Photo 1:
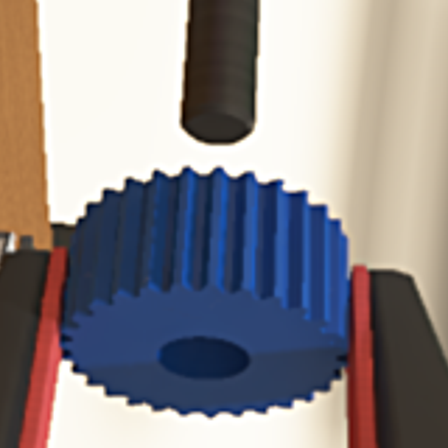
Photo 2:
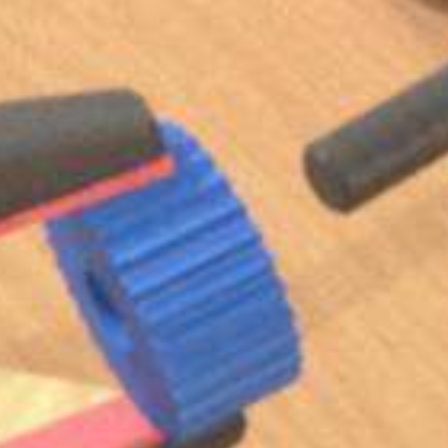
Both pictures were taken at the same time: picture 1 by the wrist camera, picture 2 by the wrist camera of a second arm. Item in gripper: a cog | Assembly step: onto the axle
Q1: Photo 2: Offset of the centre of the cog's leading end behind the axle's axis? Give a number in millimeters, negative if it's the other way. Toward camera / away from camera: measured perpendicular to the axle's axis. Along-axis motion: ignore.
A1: -1.8
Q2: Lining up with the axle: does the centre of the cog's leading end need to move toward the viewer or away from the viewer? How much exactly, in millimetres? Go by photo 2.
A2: 1.8 mm away
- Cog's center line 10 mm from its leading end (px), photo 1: [206, 315]
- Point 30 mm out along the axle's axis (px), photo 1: [205, 341]
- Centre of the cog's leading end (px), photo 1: [210, 247]
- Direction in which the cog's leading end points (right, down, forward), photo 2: [0.80, -0.44, 0.42]
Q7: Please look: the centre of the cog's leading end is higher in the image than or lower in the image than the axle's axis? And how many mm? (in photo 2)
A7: 1.6 mm lower
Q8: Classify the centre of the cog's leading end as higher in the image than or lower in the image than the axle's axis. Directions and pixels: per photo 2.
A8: Lower
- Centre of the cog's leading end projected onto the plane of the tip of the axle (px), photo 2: [333, 191]
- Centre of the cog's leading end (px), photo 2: [228, 253]
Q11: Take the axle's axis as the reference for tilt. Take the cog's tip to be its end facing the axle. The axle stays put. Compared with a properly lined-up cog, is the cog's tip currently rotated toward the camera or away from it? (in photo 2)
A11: The tip is rotated 5.1° toward the camera.
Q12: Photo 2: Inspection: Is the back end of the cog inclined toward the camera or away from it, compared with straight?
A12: The back end is inclined 5.1° away from the camera.
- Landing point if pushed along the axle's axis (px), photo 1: [216, 140]
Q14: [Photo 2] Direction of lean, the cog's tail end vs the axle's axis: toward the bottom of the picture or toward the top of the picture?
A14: Up
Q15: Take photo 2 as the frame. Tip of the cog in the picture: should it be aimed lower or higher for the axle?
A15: higher
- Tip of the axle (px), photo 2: [322, 183]
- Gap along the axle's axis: 16.0 mm
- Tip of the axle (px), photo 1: [217, 130]
